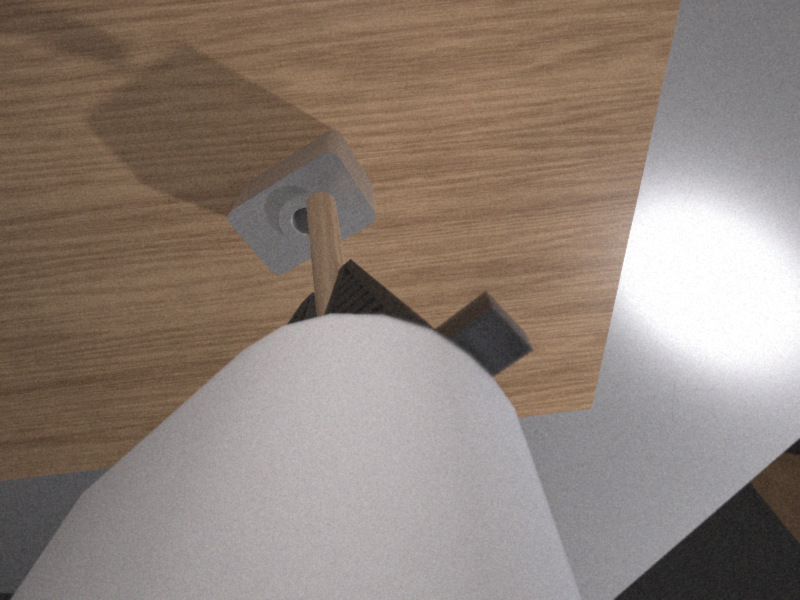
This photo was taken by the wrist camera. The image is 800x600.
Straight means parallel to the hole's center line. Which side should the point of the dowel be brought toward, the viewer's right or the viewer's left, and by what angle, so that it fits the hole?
The viewer's right, 12°
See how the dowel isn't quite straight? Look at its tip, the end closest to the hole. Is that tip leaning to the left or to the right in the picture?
Left
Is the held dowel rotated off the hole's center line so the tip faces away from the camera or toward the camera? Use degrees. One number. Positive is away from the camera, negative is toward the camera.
-19
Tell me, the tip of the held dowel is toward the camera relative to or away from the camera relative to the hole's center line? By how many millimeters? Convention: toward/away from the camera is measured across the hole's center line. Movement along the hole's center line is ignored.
15 mm toward
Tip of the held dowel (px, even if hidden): x=320, y=200
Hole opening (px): x=306, y=221
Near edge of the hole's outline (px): x=309, y=208
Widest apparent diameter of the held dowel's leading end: 21 px
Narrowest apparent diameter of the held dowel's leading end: 16 px
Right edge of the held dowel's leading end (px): x=331, y=201
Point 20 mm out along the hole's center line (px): x=301, y=243
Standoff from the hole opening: 10 mm
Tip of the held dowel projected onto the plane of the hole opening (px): x=322, y=191
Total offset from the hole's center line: 15 mm
